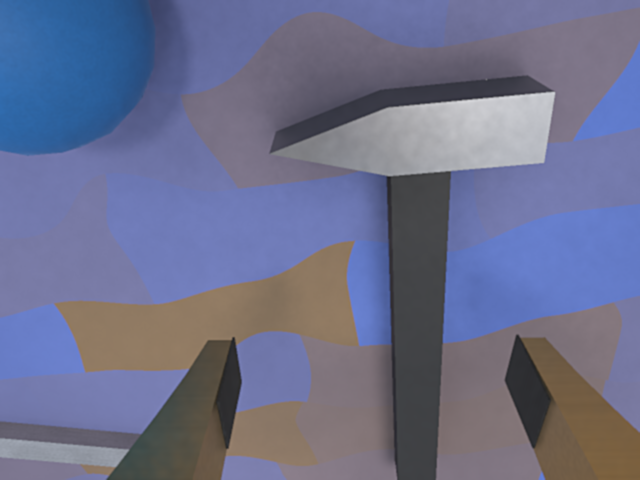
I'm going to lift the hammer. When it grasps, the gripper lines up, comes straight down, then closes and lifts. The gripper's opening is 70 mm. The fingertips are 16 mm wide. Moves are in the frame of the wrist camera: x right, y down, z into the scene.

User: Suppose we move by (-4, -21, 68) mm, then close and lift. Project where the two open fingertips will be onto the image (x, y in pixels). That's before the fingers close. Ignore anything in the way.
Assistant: (258, 266) and (432, 264)

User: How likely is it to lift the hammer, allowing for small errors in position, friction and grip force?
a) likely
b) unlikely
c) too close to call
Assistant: b
